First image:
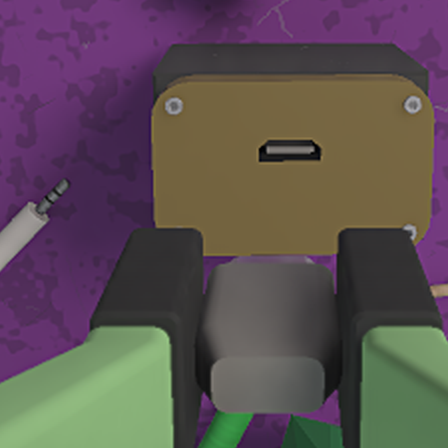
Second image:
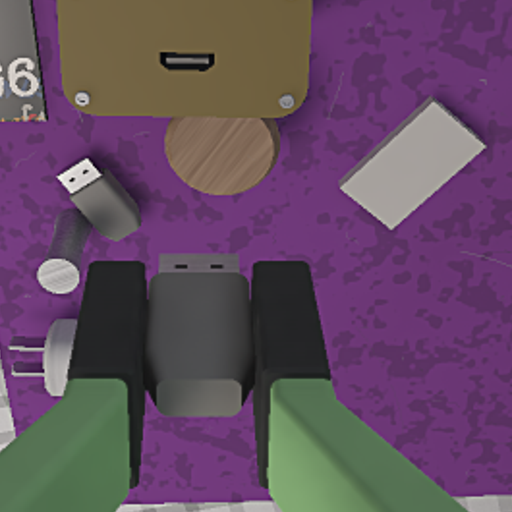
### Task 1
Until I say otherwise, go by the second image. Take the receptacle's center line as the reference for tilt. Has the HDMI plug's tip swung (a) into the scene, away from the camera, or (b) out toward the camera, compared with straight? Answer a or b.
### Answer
a
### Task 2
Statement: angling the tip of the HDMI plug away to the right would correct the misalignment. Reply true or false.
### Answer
true
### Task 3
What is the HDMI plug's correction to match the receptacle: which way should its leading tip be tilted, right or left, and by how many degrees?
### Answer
Right, 2 degrees
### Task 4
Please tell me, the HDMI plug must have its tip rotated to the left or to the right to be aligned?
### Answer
To the right.
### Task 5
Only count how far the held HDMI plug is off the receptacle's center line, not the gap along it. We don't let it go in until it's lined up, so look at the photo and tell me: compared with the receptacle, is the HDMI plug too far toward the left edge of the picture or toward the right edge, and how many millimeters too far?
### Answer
Toward the right edge, 6.5 mm
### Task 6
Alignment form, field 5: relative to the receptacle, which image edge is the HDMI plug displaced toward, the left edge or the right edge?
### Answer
Right edge
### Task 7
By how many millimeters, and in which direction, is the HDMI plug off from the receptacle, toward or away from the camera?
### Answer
2.1 mm away from the camera
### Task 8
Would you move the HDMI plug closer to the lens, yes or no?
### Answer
Yes
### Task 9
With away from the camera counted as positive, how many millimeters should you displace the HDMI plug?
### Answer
-2.1 mm
